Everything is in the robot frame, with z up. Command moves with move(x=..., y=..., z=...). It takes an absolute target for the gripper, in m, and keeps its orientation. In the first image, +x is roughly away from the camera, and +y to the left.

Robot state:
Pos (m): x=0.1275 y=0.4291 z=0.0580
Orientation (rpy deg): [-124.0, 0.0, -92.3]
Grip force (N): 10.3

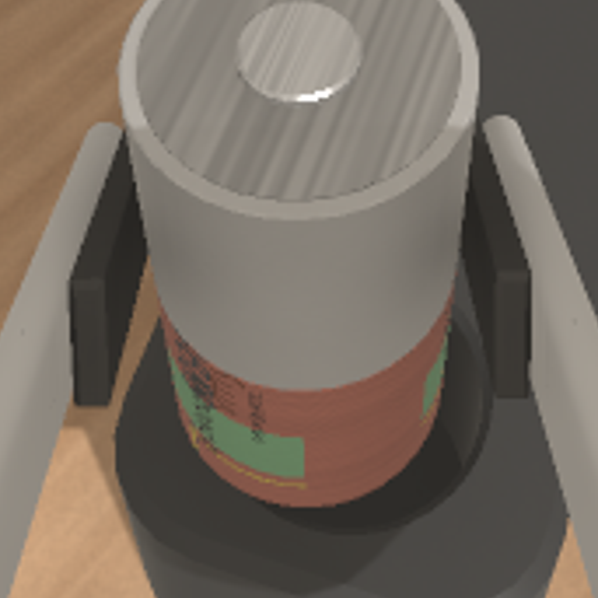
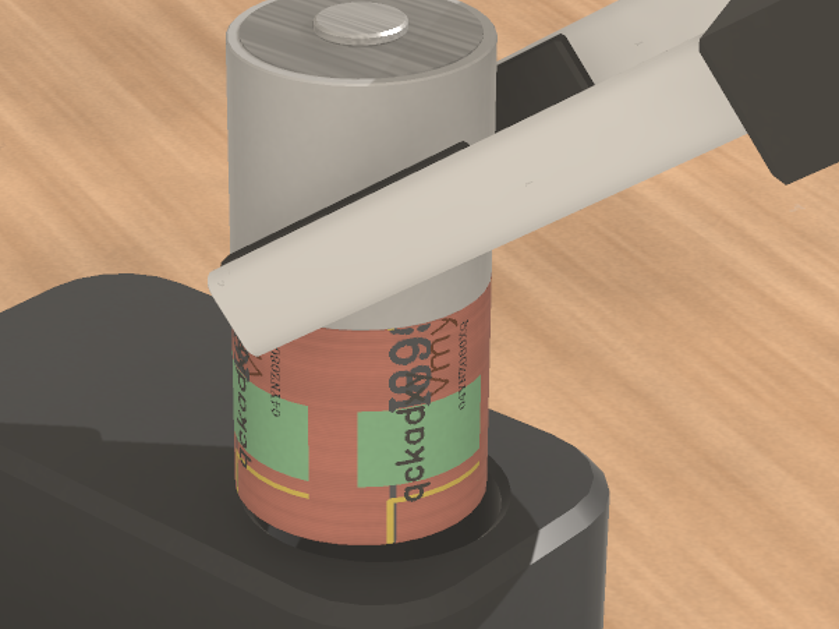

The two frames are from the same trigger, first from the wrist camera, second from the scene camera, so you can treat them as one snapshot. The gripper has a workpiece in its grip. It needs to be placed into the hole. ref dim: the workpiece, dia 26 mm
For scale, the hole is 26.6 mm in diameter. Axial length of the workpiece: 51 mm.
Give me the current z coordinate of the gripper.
0.0580
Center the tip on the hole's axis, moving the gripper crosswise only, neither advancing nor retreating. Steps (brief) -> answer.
Now at x=0.1275 y=0.4291 z=0.0580
Move by x=-0.0002 y=-0.0040 z=0.0000
x: 0.1275 - 0.0002 = 0.1273
y: 0.4291 - 0.0040 = 0.4251
z: 0.0580 + 0.0000 = 0.0580
So: move(x=0.1273, y=0.4251, z=0.0580)
